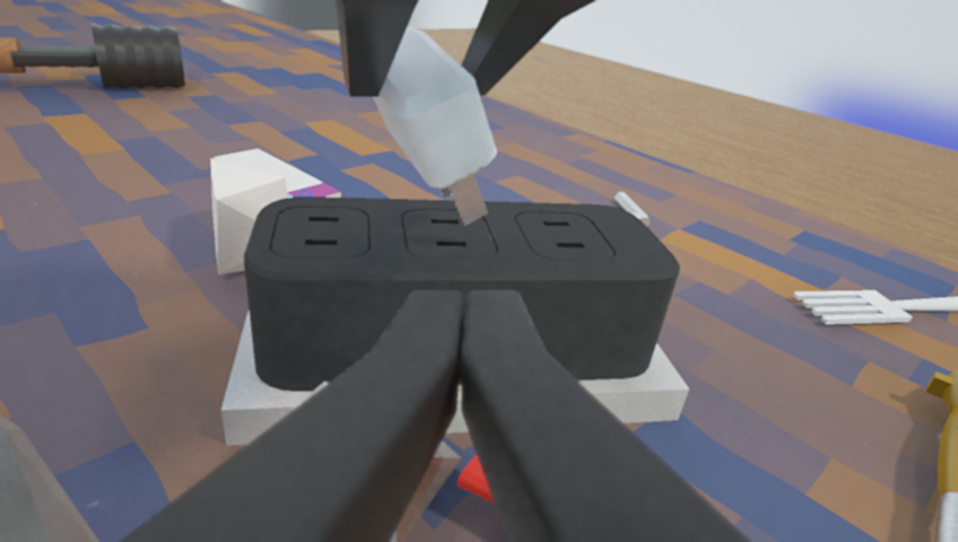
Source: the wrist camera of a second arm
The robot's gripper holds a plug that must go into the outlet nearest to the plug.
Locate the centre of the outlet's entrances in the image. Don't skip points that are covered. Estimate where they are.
[448, 232]
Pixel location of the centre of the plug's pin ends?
[464, 204]
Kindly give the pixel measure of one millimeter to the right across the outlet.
3.9
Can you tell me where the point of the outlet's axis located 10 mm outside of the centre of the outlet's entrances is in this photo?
[451, 196]
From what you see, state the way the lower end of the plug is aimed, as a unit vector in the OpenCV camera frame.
[0.26, 0.63, 0.73]
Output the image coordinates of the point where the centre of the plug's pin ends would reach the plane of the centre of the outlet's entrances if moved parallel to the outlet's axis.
[461, 238]
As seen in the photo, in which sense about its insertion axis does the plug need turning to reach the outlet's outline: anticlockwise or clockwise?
clockwise
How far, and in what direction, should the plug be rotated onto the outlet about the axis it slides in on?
14.4 degrees clockwise
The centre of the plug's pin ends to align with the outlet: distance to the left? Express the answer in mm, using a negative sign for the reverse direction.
3.5
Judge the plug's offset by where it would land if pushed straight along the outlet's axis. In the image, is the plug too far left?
No
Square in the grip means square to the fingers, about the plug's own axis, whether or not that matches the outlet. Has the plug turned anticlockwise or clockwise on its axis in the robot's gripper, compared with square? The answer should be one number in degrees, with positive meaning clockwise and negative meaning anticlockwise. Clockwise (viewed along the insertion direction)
2.5
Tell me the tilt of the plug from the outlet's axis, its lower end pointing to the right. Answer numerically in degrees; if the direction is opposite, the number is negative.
20.9
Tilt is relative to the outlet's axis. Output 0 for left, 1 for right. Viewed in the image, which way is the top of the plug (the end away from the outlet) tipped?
0
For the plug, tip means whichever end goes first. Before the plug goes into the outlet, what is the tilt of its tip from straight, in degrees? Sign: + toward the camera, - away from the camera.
-20.1°
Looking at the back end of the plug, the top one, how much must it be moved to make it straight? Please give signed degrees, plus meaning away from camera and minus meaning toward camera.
+20.1°
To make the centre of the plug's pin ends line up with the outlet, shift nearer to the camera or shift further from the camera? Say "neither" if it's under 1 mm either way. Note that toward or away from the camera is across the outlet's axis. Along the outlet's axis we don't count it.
further
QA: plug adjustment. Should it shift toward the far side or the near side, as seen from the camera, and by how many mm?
Far side, 2.6 mm
